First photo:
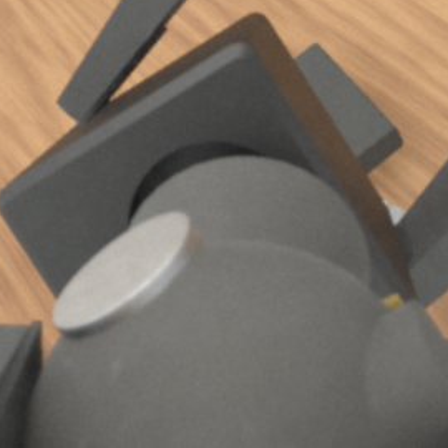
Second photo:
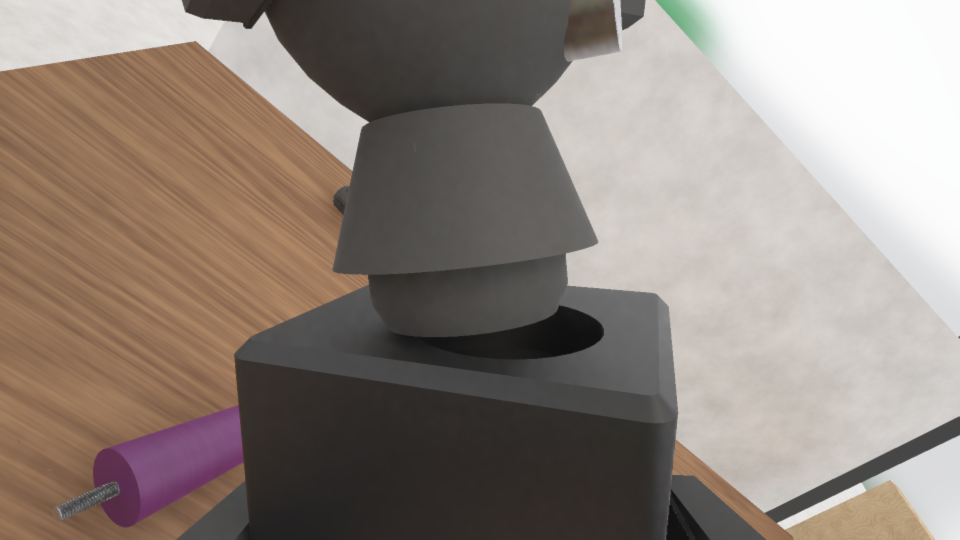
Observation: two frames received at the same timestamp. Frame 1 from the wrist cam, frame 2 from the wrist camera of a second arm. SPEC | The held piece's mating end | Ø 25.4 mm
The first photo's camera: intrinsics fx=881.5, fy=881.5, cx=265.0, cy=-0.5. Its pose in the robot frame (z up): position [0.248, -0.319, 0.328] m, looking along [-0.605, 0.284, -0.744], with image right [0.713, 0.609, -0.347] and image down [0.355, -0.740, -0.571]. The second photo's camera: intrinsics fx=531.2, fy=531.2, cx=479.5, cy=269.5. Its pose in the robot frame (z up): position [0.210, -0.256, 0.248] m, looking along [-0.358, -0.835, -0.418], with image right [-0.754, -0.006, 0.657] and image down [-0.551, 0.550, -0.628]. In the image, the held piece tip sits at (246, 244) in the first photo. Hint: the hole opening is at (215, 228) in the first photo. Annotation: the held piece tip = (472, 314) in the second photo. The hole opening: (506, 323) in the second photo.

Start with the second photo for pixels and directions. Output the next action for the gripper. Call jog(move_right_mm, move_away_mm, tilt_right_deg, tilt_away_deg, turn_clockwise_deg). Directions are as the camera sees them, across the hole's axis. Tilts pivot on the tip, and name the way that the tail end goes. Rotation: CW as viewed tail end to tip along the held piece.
jog(4.6, 1.8, 7, -5, 0)
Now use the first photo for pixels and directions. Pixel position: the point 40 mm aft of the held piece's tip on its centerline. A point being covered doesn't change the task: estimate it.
(236, 441)
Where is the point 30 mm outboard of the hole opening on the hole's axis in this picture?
(190, 318)
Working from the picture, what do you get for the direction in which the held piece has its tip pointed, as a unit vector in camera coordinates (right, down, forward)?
[0.00, -0.22, 0.98]
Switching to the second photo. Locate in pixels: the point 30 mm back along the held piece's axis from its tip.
(447, 79)
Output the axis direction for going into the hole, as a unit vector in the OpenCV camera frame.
[-0.01, 0.98, 0.21]
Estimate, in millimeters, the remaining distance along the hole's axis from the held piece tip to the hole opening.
1.8 mm
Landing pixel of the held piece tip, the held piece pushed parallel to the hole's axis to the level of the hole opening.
(472, 327)
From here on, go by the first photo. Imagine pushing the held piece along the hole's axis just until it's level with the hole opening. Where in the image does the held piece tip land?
(247, 240)
